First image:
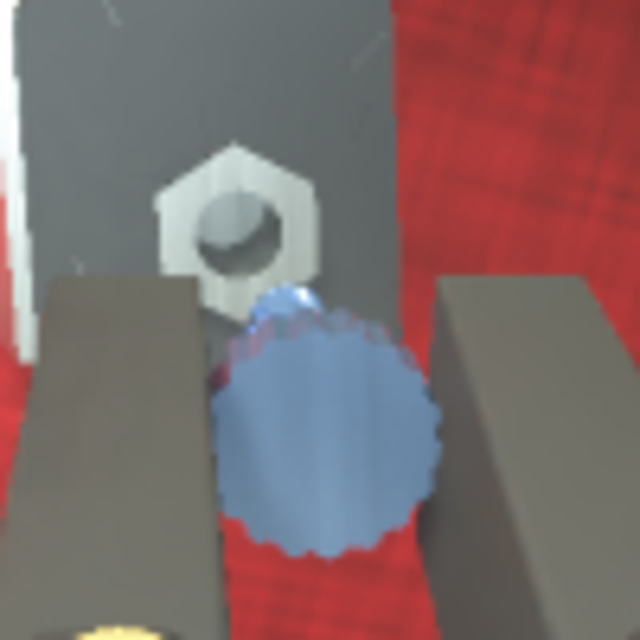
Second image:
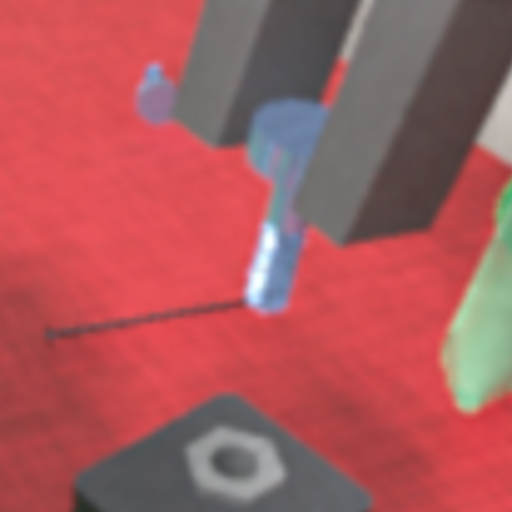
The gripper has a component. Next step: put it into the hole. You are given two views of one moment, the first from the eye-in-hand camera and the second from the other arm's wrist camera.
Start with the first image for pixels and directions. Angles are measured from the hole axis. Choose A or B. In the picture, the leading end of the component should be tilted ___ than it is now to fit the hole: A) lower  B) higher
A
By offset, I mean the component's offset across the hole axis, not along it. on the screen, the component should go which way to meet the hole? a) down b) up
b
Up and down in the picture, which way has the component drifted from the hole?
Down
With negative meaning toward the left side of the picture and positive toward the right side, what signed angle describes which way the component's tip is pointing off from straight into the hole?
+2°
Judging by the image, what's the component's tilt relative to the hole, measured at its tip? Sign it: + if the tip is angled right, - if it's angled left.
2°
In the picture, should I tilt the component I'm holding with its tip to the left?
Yes
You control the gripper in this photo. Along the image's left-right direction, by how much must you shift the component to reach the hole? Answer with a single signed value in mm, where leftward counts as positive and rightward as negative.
+1 mm
